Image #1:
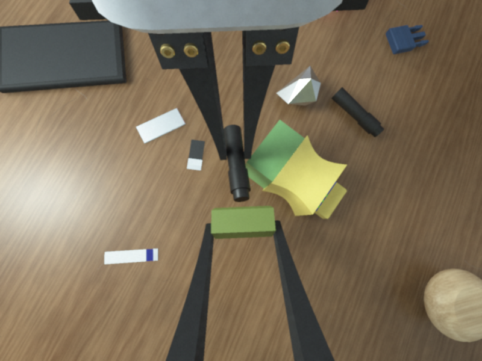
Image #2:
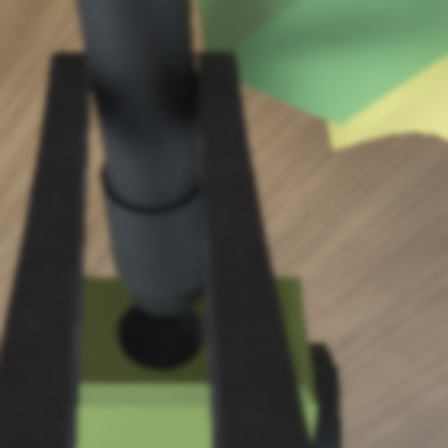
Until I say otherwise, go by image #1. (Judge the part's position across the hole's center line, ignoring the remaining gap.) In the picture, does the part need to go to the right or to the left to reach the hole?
It needs to go to the left.

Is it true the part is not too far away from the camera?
No

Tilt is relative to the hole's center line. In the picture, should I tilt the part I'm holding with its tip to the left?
Yes

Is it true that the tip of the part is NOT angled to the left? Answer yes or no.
yes

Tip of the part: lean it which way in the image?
Left
